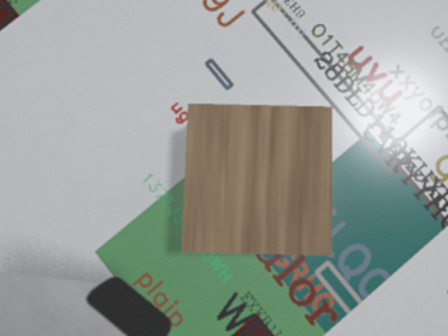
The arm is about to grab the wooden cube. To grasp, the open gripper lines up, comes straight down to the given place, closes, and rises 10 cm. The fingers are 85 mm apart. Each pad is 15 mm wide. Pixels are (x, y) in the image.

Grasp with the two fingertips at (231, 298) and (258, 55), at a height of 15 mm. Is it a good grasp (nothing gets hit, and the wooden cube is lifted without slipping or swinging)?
Yes.
